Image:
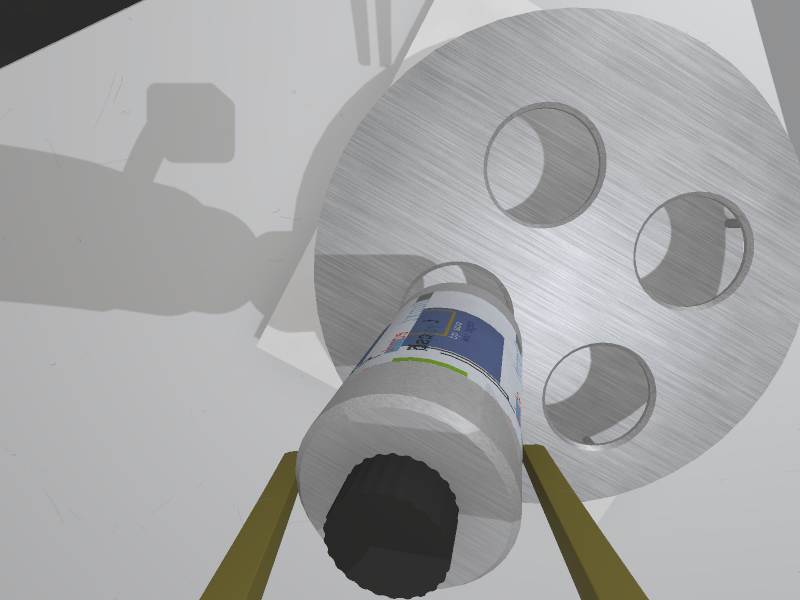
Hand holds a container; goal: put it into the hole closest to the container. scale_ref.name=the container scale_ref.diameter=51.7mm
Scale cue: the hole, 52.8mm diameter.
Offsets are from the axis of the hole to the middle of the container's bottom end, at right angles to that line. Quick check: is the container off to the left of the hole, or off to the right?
It's off to the left.
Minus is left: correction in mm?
4.8 mm
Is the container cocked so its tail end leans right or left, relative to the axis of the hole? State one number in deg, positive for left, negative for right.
13.6
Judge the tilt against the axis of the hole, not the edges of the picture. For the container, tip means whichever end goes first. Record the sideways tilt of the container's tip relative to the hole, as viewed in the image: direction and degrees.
Right, 13.6°
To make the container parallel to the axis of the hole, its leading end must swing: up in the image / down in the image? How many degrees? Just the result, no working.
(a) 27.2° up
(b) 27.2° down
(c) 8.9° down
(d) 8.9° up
c
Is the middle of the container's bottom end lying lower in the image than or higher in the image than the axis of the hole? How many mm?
Lower, 1.3 mm
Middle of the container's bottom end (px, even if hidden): (455, 343)
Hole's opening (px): (455, 319)
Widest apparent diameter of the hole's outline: 108 px
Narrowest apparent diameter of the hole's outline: 105 px
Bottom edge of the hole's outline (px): (454, 371)
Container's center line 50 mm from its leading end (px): (432, 408)
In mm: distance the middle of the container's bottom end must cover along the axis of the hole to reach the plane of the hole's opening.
Hard to tell from nearly end-on: about 30 to 54 mm. A side view would settle it.
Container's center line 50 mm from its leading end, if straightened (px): (473, 386)
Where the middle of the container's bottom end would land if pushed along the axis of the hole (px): (446, 322)
